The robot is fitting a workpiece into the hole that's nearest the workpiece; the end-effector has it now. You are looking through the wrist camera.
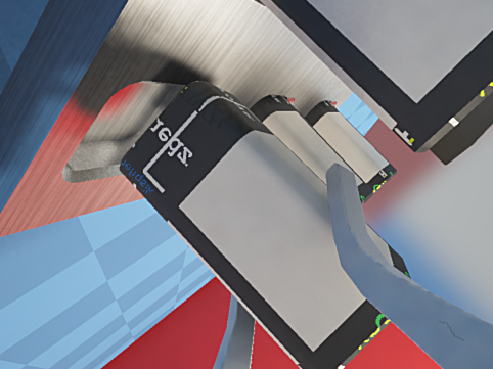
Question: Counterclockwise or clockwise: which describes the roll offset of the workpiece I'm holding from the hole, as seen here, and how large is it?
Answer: Clockwise, 13.7°.
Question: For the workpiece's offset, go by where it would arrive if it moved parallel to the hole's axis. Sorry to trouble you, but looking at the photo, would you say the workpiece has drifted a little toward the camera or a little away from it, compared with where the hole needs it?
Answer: toward
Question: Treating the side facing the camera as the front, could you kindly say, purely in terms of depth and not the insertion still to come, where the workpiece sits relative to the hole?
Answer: In front of it
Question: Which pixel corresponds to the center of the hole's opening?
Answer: (143, 133)
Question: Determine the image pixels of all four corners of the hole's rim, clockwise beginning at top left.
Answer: (125, 87), (209, 93), (155, 164), (64, 179)
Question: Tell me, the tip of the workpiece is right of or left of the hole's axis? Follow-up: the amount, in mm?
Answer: Right, 7.4 mm
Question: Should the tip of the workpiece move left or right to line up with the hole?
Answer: Left
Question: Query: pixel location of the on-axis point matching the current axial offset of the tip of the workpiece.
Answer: (158, 152)
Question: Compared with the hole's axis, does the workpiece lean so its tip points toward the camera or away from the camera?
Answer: Toward
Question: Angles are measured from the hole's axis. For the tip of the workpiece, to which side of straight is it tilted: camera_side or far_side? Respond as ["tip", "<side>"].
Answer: ["tip", "camera_side"]
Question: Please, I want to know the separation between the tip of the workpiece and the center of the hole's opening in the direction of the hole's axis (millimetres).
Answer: 6.4 mm
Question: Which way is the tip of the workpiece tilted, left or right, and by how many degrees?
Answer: Left, 4.6 degrees
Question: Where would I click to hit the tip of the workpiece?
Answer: (180, 127)
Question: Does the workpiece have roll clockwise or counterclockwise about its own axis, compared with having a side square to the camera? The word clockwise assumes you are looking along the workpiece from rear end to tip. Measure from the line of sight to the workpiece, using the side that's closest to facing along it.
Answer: Counterclockwise
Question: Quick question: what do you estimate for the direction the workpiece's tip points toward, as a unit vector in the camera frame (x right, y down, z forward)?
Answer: [-0.71, -0.68, 0.17]
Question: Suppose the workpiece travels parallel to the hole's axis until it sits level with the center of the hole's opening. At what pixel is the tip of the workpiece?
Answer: (164, 108)
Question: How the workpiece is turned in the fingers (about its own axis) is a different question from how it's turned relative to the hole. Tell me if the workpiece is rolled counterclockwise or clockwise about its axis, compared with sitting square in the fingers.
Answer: Clockwise
